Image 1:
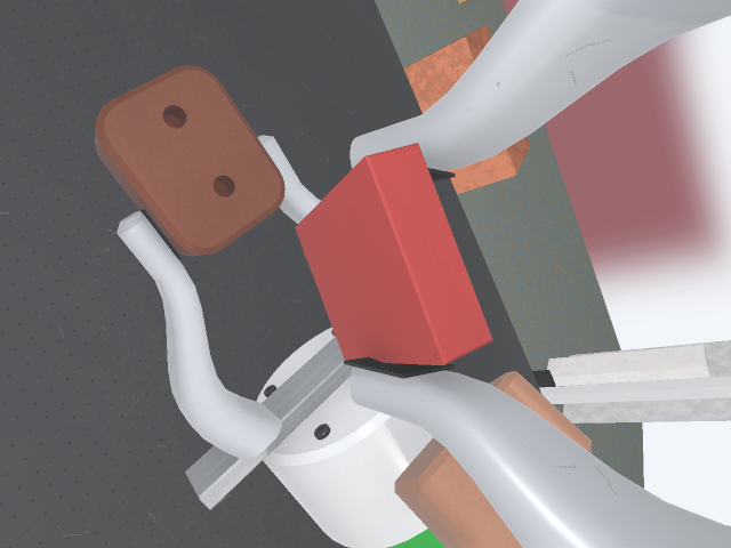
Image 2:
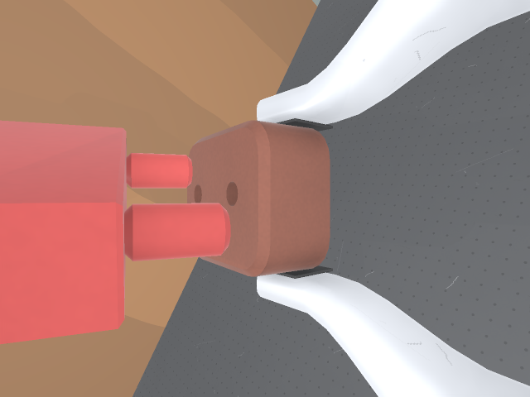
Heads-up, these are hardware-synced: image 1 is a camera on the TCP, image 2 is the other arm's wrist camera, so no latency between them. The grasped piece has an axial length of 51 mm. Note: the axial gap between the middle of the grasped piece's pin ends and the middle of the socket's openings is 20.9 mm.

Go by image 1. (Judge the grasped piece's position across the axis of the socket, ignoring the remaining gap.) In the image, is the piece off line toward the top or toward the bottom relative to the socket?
Toward the bottom
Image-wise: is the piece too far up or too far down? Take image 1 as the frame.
Too far down
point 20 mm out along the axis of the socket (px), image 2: (128, 193)
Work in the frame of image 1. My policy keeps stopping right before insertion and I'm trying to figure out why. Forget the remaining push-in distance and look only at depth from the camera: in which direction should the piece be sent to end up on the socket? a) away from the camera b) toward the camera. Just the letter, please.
b
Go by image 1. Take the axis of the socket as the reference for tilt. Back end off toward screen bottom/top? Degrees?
Toward screen top, 11°
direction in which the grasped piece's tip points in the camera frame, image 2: [0.93, -0.01, 0.36]
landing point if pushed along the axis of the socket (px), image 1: (295, 288)
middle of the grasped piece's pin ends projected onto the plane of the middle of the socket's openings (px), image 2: (337, 194)
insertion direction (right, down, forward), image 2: [0.84, 0.00, 0.55]
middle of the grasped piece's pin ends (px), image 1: (327, 291)
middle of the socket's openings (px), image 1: (200, 152)
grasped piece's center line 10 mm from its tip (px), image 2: (107, 194)
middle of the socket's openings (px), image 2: (213, 194)
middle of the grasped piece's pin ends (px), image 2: (204, 193)
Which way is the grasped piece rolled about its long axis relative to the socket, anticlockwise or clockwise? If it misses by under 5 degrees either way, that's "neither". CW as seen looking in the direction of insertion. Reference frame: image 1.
clockwise
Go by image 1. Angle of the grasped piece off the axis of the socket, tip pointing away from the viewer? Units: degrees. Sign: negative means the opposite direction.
4
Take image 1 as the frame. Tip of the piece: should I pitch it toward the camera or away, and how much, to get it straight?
Toward, 4°
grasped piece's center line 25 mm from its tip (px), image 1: (365, 276)
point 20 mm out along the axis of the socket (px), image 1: (218, 132)
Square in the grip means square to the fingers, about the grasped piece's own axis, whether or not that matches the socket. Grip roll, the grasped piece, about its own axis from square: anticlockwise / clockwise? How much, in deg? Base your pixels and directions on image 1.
19 degrees anticlockwise
